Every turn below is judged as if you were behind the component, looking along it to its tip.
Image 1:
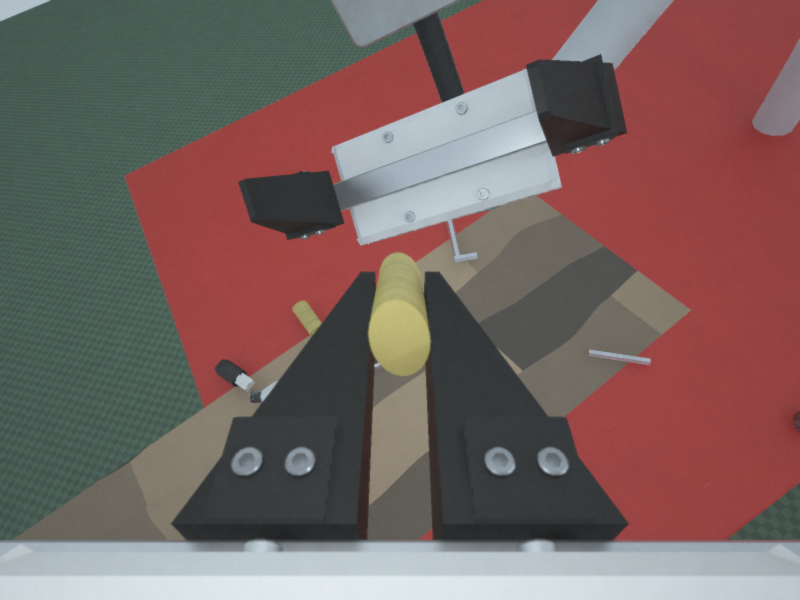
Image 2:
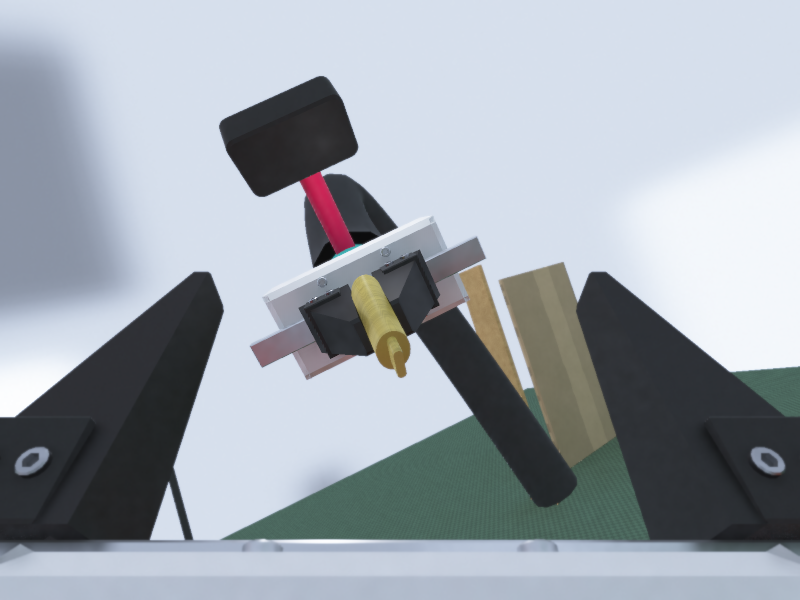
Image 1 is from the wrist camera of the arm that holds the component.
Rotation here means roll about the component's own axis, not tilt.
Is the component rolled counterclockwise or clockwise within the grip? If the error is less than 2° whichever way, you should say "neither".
Counterclockwise
